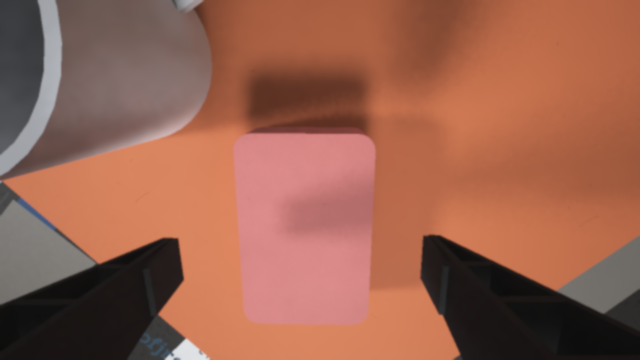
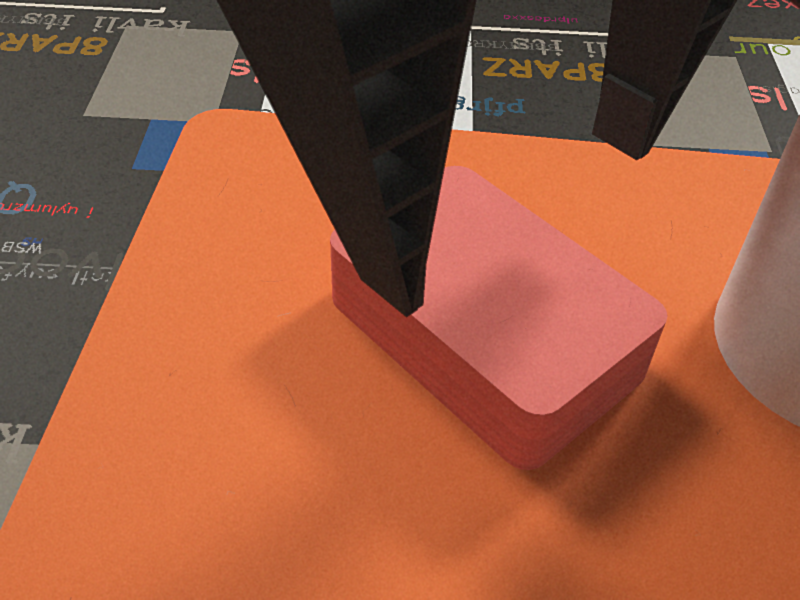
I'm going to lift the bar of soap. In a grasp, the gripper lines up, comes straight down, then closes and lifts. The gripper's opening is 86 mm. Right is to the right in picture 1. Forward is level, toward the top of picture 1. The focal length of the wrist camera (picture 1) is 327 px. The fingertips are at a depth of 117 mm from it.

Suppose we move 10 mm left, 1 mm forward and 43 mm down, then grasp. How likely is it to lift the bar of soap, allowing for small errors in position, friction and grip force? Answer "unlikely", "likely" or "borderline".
likely

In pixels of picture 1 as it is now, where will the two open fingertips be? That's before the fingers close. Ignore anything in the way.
(200, 214) and (376, 212)

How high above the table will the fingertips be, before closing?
12 mm
